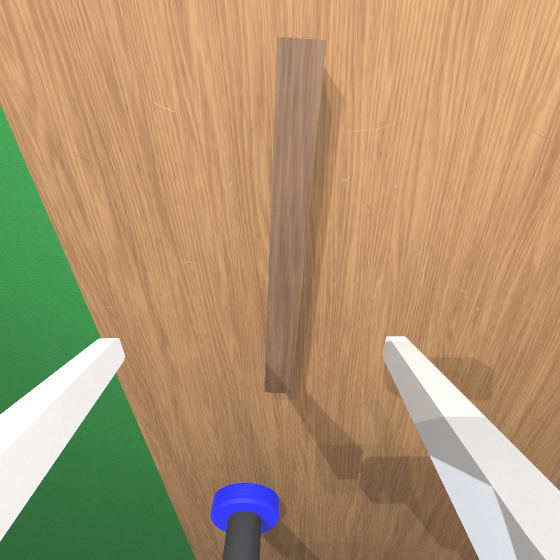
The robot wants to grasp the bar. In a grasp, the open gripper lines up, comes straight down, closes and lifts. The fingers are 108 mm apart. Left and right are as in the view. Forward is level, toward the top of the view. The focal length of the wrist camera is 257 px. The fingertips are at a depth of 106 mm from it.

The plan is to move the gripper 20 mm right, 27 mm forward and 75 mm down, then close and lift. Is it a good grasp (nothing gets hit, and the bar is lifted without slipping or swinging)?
No

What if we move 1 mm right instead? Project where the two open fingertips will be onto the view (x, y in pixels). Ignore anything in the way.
(123, 347) and (385, 345)

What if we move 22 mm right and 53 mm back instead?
(194, 430) and (409, 428)

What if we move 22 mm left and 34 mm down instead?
(114, 305) and (318, 303)
